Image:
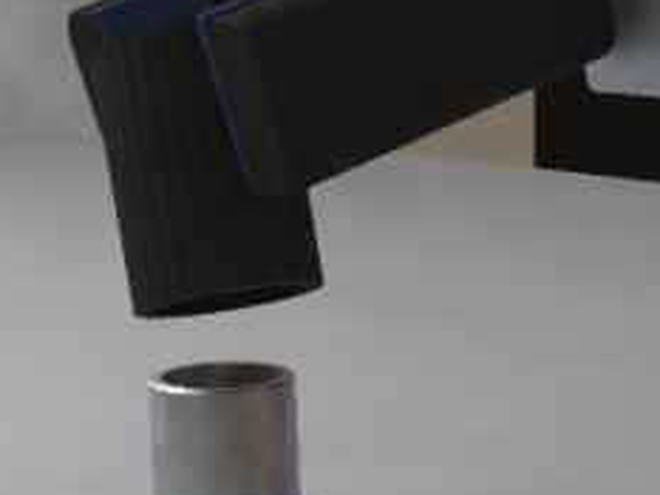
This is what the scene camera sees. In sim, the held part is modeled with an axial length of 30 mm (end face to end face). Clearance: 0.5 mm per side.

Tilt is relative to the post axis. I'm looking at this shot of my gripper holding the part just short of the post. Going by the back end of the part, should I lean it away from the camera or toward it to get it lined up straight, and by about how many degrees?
Toward the camera, 16°
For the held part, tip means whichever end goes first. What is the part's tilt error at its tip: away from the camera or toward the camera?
The tip is off by 16° toward the camera.
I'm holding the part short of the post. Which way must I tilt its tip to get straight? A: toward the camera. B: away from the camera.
B
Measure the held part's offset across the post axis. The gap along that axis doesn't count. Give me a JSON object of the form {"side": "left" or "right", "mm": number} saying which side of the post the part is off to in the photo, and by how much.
{"side": "right", "mm": 1}
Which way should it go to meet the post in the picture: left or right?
Left
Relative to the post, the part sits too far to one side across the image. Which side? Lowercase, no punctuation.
right
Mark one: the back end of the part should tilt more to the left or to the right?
right
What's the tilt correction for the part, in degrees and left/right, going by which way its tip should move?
7° left
